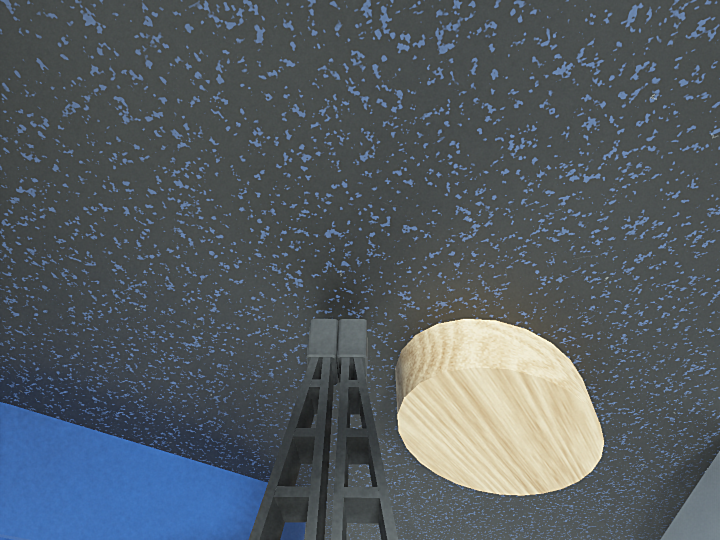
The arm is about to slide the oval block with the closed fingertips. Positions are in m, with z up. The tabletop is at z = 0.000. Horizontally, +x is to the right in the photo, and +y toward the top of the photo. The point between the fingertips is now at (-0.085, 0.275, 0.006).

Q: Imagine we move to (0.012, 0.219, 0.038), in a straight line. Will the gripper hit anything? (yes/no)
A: yes

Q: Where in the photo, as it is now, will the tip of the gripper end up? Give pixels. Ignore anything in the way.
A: (608, 504)

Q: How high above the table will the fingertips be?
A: 0.038 m

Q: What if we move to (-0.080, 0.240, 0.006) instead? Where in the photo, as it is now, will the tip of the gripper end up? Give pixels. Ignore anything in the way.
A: (355, 389)

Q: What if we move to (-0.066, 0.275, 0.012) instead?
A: (400, 351)

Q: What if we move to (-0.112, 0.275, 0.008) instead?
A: (257, 337)

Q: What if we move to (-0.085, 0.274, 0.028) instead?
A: (336, 396)
